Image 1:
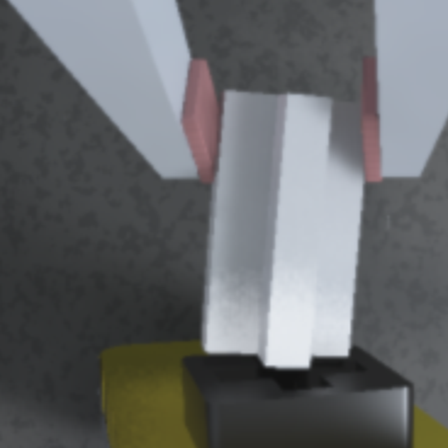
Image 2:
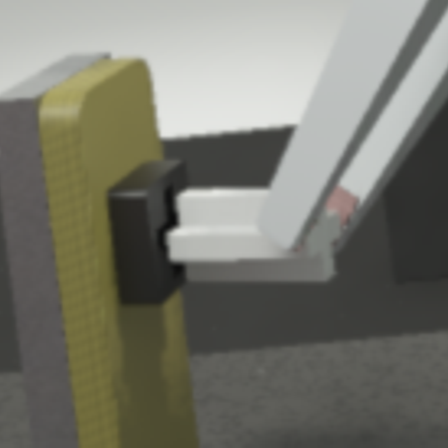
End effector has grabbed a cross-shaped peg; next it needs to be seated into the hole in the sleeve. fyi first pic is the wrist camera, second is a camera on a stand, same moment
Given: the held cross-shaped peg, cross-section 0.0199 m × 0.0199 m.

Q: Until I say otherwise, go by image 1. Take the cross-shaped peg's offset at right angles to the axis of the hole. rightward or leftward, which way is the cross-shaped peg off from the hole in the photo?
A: leftward
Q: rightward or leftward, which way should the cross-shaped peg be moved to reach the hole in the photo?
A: rightward
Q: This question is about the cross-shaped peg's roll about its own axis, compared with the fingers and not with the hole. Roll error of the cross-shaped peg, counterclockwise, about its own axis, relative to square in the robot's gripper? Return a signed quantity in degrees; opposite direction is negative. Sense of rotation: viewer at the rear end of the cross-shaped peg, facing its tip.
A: +17
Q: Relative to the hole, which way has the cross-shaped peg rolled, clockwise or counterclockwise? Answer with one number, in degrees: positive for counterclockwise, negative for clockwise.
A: -2
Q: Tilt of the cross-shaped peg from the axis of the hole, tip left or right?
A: left
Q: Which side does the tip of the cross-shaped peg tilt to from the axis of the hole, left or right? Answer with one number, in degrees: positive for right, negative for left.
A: -5
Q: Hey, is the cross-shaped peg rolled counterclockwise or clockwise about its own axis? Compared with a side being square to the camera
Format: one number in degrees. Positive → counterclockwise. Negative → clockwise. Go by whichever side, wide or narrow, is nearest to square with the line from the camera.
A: +11
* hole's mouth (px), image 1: [290, 370]
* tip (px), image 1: [274, 349]
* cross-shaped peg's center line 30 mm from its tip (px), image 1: [291, 134]
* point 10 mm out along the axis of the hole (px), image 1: [288, 300]
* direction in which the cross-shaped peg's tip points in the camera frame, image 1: [-0.09, 0.99, 0.11]
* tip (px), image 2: [187, 236]
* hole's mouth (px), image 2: [173, 230]
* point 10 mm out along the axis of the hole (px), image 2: [212, 229]
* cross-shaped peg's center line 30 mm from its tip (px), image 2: [304, 234]
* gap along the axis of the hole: 2.8 mm
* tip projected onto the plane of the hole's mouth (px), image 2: [176, 236]
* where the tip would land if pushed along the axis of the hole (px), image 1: [274, 368]
